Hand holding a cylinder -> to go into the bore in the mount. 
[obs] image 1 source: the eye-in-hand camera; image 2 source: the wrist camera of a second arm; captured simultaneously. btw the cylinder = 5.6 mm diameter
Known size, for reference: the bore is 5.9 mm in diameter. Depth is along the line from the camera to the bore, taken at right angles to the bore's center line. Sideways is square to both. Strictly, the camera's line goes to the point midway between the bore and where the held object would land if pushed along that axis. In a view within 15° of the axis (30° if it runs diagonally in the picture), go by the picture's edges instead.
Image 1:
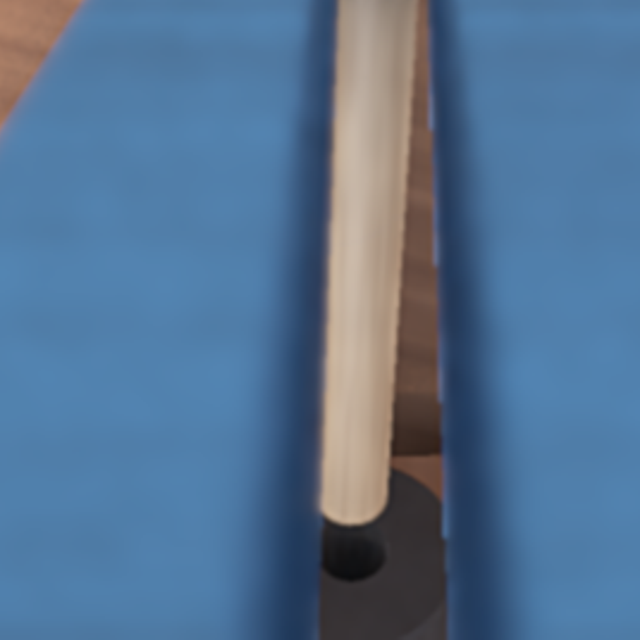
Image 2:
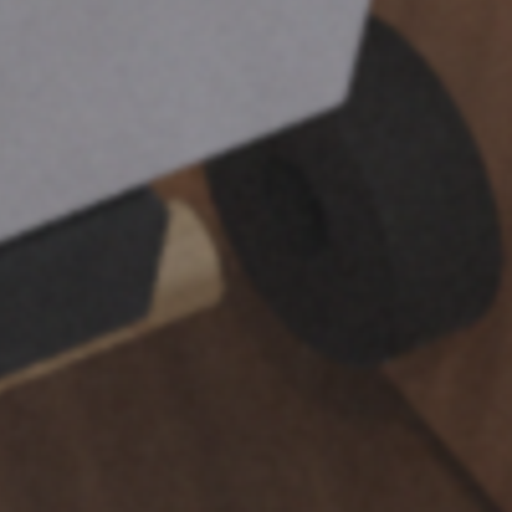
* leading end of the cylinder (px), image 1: (351, 494)
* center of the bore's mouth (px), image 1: (352, 549)
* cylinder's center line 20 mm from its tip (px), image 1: (361, 292)
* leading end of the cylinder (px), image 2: (192, 251)
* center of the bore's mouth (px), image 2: (293, 208)
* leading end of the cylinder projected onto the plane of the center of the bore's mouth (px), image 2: (293, 208)
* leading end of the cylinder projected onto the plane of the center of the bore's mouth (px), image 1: (351, 549)
